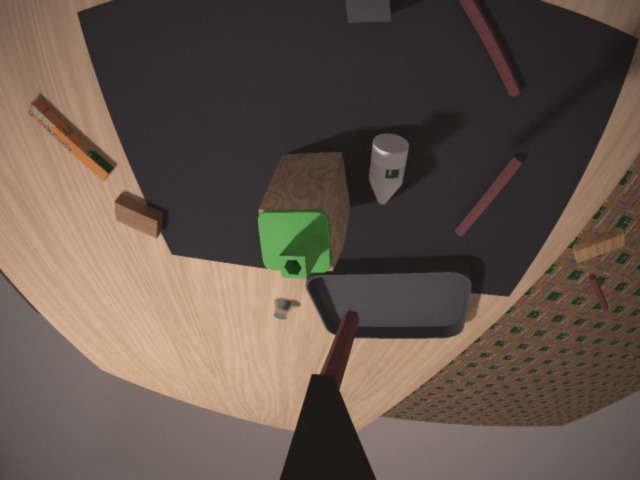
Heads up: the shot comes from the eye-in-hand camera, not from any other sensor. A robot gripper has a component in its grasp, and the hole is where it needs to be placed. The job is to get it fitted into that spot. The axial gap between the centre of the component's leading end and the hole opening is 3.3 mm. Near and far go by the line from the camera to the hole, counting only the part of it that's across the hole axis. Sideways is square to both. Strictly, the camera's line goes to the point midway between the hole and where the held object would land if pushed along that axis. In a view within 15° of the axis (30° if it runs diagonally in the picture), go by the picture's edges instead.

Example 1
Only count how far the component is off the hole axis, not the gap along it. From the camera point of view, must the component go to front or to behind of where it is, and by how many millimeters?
To front, 11.3 mm
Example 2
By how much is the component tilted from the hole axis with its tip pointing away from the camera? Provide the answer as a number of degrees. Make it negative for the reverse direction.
+9
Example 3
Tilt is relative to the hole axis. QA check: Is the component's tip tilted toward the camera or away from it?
The tip is tilted 9° away from the camera.
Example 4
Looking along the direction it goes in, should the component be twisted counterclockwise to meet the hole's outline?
Yes.
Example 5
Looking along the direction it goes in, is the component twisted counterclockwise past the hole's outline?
No.
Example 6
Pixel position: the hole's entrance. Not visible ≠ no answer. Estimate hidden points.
(292, 267)
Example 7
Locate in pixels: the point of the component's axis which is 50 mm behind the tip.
(335, 364)
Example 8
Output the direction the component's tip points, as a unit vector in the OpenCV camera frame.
[0.22, -0.19, 0.96]
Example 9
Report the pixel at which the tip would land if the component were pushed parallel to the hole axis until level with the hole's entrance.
(352, 313)
